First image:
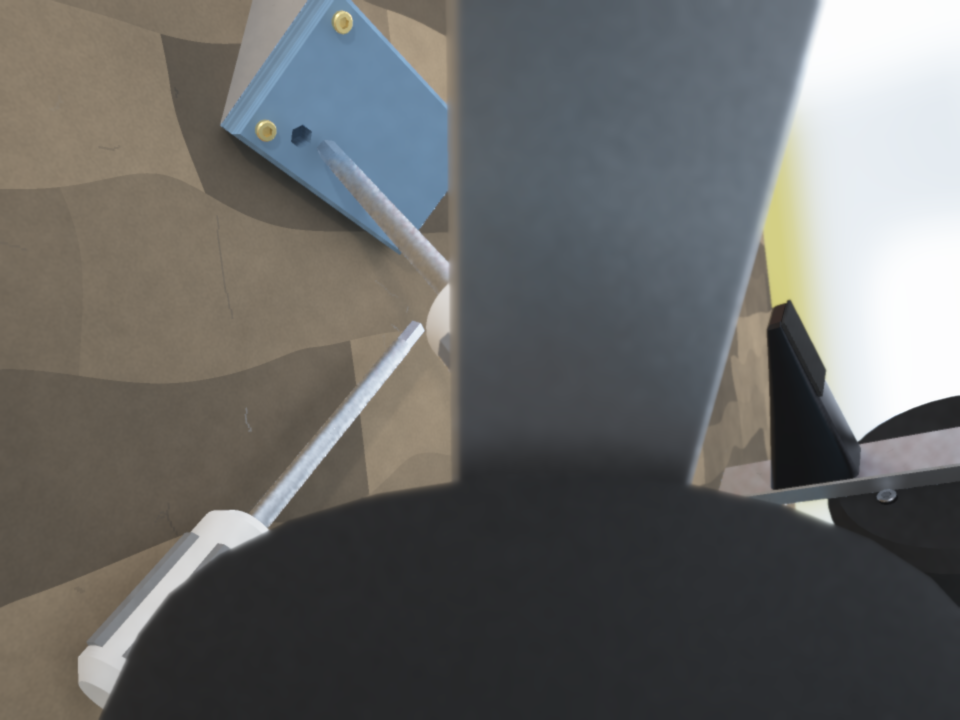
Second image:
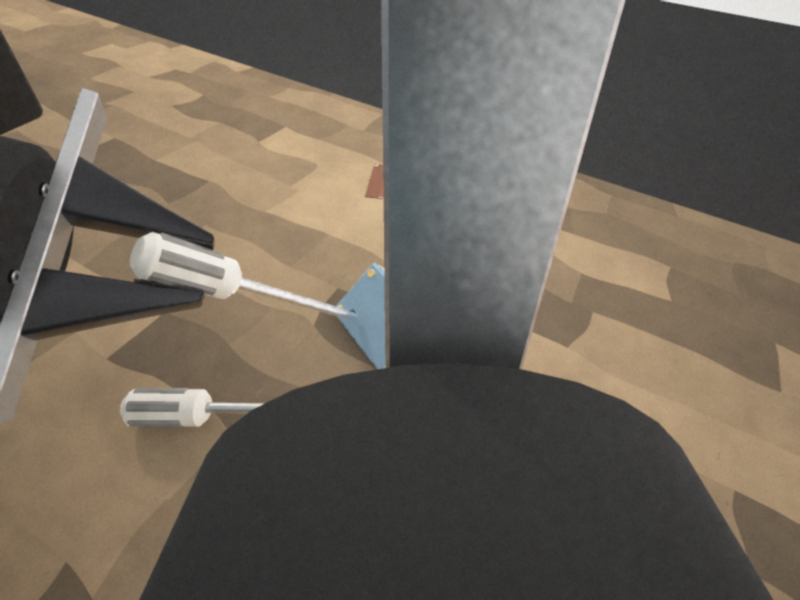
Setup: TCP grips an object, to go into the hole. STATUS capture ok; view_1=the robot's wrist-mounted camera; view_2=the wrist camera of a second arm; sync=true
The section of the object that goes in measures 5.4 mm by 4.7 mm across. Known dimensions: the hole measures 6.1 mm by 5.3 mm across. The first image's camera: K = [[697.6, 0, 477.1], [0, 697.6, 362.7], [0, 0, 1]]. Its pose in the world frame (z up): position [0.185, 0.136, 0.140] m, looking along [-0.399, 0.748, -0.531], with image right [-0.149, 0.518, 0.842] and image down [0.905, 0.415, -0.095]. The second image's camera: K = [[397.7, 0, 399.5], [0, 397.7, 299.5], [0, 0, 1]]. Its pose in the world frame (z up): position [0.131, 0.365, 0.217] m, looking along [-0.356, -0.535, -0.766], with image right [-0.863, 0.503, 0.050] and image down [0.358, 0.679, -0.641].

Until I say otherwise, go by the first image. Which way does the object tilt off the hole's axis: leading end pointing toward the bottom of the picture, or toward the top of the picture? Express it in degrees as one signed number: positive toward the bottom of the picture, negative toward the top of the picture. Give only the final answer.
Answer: -6
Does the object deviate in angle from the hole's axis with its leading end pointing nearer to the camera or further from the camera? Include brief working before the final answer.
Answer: If it were straight, the object would be seen about 32° from end-on
It's seen about 25° from end-on
Its back end leans 32 - 25 = 7° nearer to the camera, so its leading end points further from the camera
So: further
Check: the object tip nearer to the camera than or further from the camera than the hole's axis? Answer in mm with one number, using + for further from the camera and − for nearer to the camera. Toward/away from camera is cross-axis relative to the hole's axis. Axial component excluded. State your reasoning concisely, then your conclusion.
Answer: The first image: leading end at (326, 149), hole at (301, 136)
The second image: leading end at (355, 317), hole at (351, 313)
Let g be the gap along the axis, d the offset away from the first image's camera, and s the offset downward in the first image
s ≈ -1.2 mm
In the first image it looks 6.6 mm out along the axis: 0.5 g + 0.86 d + 0.01 s = 6.6
In the second image it looks -2.8 mm out along the axis: 0.6 g - 0.73 d + 0.31 s = -2.8
Solving: g = 3.1 mm, d = 5.9 mm
So: 5.9
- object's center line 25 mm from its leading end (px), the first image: (359, 185)
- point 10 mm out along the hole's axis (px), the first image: (319, 149)
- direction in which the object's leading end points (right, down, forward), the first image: [-0.45, -0.55, 0.70]
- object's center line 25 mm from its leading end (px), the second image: (325, 308)
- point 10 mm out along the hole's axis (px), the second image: (342, 310)
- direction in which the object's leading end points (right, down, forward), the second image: [0.61, 0.24, 0.76]
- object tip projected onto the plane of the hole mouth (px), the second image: (358, 318)
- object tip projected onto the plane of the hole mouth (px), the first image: (321, 145)
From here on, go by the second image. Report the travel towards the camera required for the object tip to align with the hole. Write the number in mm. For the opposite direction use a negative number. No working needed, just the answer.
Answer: -5.8
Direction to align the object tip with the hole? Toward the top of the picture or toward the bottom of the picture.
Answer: up
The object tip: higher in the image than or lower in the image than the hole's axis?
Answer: lower
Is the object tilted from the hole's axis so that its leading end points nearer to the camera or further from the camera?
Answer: nearer
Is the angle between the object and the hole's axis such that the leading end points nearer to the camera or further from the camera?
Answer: nearer
